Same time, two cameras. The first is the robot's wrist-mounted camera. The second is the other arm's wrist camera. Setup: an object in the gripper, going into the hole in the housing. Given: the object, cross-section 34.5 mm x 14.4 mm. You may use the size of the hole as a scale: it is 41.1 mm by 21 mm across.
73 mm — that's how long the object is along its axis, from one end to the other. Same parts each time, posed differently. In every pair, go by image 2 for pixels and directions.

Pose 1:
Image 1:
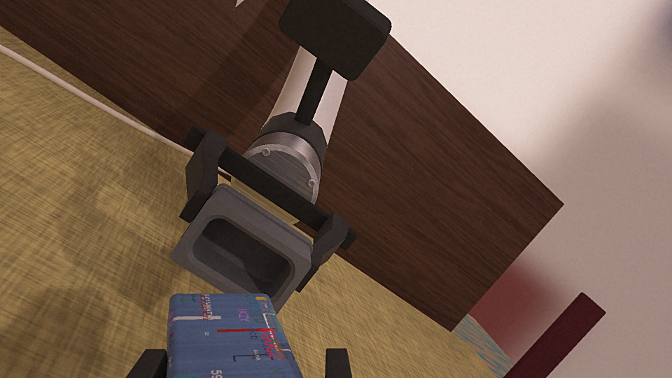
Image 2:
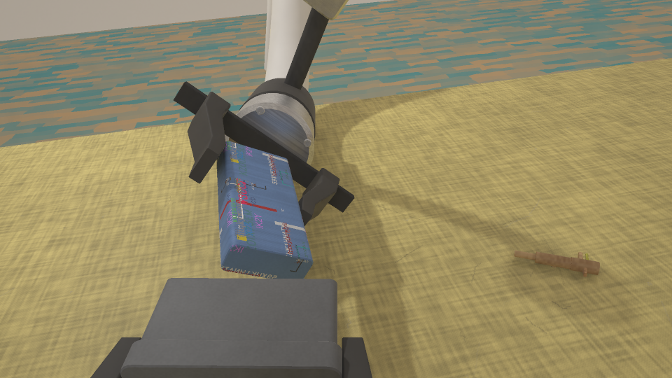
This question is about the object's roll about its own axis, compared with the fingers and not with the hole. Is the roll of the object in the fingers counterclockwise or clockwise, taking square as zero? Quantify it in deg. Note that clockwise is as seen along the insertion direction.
clockwise, 10 deg
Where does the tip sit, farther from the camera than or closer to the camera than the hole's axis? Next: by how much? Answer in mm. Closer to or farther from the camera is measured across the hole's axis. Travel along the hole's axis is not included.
farther, 9.0 mm
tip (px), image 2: (268, 265)
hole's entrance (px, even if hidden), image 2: (256, 314)
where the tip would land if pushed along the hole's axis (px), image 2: (255, 333)

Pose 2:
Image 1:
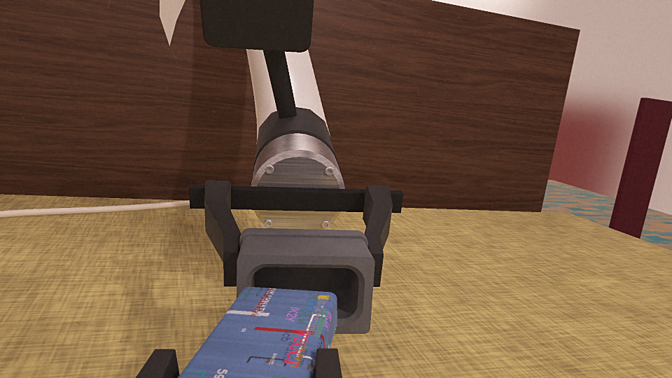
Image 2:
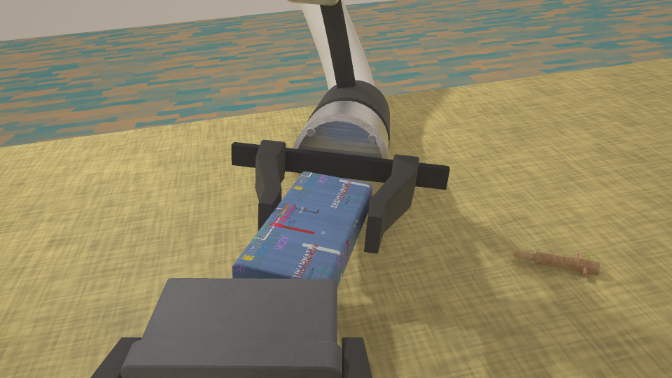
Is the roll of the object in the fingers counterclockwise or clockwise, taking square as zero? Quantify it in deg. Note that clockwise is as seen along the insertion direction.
0 deg
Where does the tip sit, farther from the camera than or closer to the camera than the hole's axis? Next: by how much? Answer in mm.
closer, 1.4 mm
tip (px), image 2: (278, 290)
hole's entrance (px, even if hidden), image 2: (256, 314)
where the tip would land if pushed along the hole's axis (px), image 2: (275, 314)
